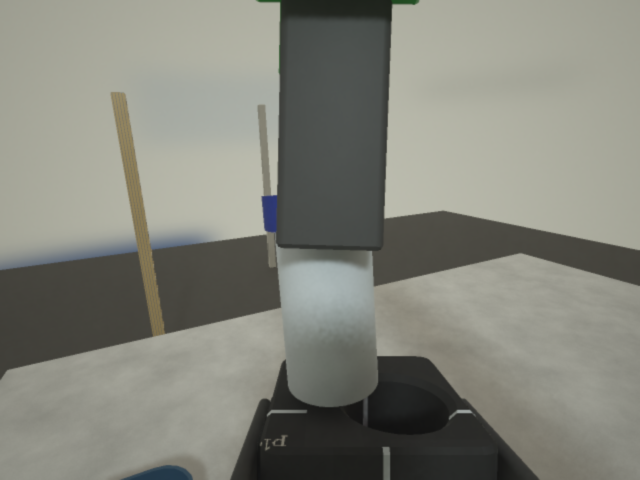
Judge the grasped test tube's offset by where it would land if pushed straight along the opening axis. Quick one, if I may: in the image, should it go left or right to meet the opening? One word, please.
right
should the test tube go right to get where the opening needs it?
yes
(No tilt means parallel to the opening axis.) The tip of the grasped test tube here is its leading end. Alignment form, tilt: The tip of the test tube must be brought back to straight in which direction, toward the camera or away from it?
The tip must be brought back 6° toward the camera.
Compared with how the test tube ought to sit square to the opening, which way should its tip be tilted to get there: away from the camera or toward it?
Toward it
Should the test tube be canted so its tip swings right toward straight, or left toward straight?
Left
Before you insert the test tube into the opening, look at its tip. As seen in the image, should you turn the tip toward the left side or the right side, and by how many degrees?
The left side, 3 degrees
